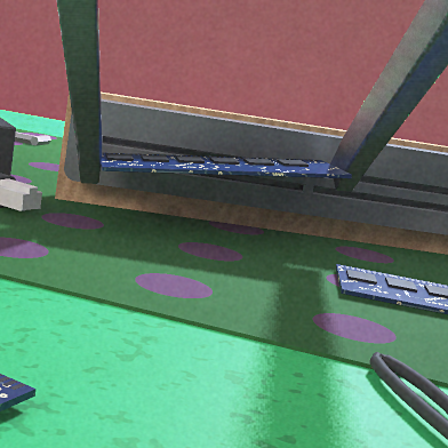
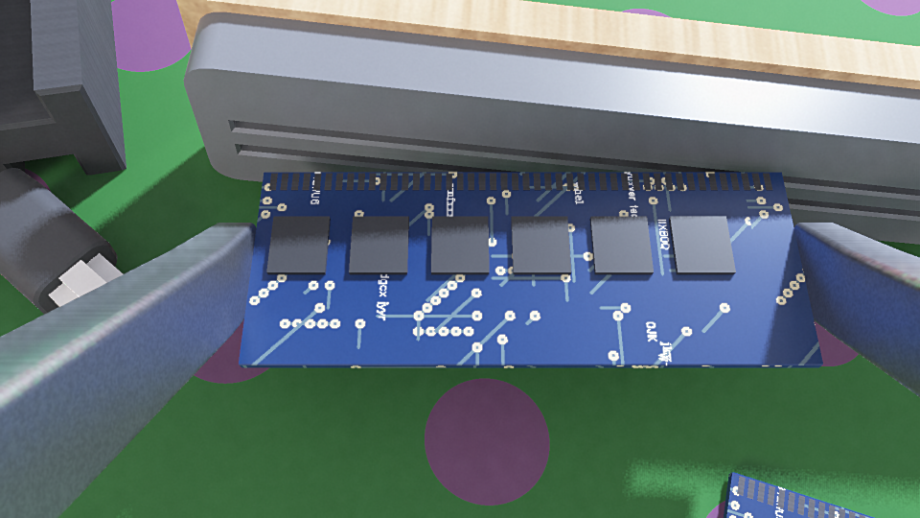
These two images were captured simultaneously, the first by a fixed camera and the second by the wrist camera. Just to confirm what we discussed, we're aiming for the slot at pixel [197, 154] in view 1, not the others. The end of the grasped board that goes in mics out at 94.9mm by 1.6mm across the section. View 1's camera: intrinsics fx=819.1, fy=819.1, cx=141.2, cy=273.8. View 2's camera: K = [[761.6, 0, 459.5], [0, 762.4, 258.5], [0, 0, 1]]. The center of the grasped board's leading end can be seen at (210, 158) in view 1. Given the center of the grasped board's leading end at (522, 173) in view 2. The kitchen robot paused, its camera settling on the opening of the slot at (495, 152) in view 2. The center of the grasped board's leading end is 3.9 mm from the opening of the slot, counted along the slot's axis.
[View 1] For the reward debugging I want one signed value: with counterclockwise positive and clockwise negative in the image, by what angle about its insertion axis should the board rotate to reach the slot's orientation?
-6°
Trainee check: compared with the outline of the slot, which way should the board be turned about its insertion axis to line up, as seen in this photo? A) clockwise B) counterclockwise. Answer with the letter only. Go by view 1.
A
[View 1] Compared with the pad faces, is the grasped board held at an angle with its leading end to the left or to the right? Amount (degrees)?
0 degrees
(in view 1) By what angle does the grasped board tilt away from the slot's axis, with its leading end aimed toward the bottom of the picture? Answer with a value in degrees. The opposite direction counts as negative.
0
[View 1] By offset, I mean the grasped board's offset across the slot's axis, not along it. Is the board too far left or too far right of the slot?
right
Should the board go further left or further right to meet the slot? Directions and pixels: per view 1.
left
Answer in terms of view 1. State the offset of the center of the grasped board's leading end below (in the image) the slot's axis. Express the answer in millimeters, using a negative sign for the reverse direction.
1.0
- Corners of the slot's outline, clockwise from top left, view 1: (88, 135), (303, 167), (302, 173), (87, 141)
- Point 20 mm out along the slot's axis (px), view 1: (203, 161)
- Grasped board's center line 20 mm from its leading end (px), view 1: (220, 165)
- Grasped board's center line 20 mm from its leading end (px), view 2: (526, 272)
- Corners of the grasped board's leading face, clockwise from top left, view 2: (277, 171), (768, 171), (765, 176), (279, 176)
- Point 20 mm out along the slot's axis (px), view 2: (492, 248)
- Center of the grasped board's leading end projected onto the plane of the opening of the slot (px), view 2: (522, 155)
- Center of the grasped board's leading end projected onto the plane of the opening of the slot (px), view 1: (209, 156)
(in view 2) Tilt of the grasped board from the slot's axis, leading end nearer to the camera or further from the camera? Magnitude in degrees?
0 degrees
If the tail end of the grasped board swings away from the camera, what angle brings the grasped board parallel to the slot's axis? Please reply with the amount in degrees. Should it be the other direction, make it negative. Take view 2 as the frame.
0
